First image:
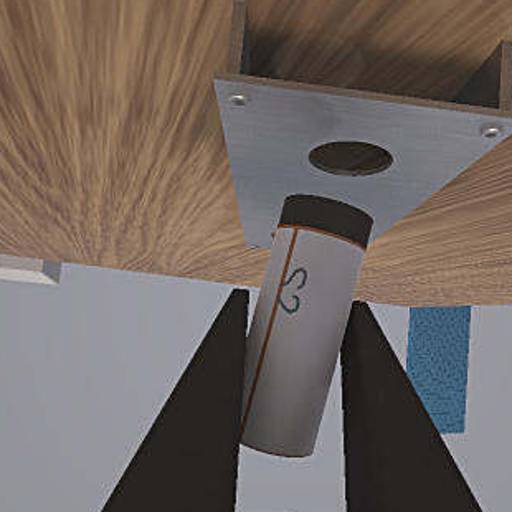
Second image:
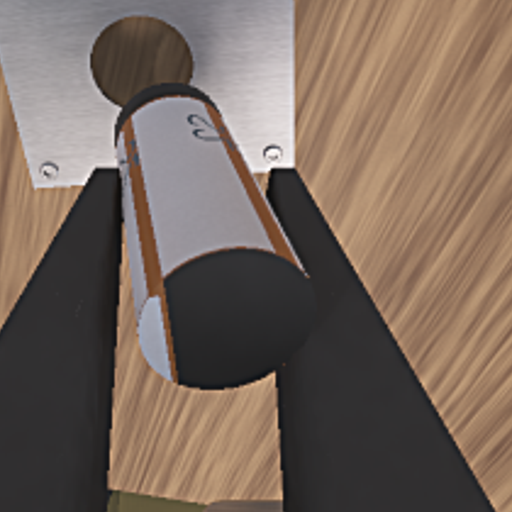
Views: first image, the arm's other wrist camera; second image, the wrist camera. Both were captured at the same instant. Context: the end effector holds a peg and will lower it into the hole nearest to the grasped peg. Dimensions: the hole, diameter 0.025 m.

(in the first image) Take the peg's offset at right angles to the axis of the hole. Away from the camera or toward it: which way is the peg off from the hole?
toward

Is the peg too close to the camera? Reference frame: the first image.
Yes.

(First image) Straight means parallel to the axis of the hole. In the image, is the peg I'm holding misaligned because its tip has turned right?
Yes

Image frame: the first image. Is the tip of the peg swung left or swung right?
It's swung right.

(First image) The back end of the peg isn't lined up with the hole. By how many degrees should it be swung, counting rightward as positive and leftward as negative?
+10°

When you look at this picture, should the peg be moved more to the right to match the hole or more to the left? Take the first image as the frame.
right

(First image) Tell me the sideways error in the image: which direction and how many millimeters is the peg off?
Left, 4.8 mm
